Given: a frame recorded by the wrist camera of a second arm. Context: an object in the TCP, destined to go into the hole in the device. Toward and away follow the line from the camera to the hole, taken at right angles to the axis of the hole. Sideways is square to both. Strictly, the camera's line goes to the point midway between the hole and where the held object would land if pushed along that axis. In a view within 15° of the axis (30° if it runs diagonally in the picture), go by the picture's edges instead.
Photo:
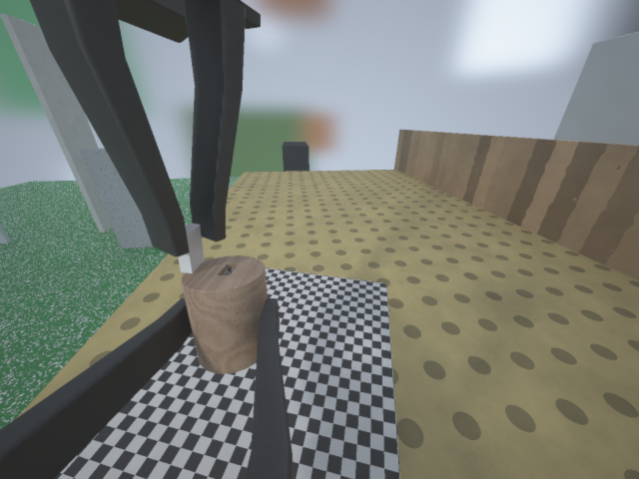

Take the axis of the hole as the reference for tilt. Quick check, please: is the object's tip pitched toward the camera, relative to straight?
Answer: No
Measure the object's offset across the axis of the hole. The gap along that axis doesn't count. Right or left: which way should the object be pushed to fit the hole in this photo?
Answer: It should be pushed to the right.
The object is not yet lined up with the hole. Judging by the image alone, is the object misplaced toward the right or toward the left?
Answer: Toward the left
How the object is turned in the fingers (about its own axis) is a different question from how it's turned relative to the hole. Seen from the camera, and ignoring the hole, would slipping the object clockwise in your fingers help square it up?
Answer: Yes
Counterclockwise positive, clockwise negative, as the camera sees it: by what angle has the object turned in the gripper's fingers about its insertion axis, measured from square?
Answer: 27°
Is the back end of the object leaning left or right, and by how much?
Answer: Right, 2°
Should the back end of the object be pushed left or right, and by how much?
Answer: Left, 2°
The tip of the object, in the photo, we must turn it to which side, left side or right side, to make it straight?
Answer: right
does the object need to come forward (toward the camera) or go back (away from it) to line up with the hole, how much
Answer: forward, 10.6 mm
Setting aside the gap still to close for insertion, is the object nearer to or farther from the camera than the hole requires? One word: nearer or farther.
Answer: farther
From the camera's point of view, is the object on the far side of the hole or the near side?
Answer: The far side
